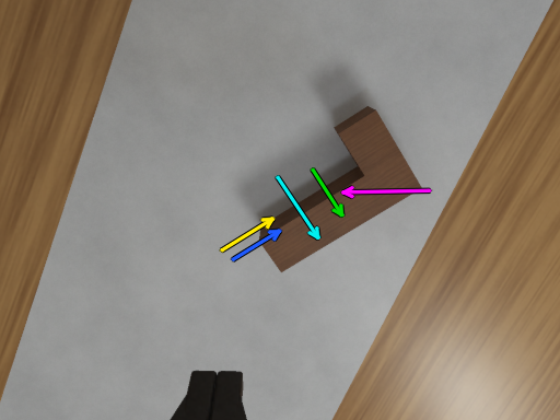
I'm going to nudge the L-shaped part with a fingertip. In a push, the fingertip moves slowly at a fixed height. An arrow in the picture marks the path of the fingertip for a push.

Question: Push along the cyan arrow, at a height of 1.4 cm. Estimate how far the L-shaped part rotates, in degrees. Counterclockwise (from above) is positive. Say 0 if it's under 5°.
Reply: 33
